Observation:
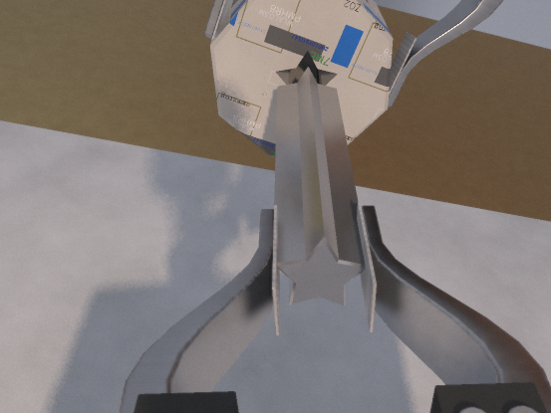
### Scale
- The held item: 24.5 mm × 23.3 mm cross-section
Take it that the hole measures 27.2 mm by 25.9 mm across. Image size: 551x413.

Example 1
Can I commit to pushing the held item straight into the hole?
Yes. It's lined up and straight, so push it straight in.
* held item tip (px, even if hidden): [306, 95]
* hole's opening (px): [305, 82]
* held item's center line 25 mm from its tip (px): [308, 122]
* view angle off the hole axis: 22.1 degrees
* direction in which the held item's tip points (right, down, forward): [-0.01, -0.60, 0.80]
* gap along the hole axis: 14.5 mm
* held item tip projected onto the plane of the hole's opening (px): [305, 82]
